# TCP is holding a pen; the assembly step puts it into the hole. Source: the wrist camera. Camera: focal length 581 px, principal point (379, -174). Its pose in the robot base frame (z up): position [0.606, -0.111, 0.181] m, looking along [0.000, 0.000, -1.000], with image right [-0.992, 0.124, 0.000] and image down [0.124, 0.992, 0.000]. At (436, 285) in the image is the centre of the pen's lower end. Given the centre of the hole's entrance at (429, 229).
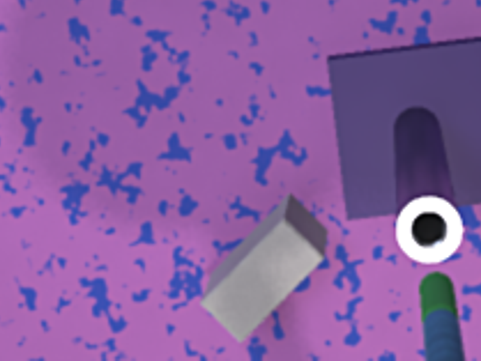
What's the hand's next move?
It's lined up and straight, so guide it straight in.

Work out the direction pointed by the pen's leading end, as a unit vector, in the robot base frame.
[0.00, 0.00, -1.00]

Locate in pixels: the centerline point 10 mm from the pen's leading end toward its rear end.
(441, 327)

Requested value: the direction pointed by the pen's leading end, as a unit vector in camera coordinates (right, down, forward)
[0.00, 0.00, 1.00]

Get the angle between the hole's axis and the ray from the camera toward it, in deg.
35°

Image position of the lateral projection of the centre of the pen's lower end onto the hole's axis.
(436, 285)

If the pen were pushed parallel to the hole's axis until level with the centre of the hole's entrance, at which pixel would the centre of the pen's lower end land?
(429, 230)

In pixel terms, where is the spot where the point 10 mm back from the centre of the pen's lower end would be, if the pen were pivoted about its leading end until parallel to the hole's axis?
(441, 327)
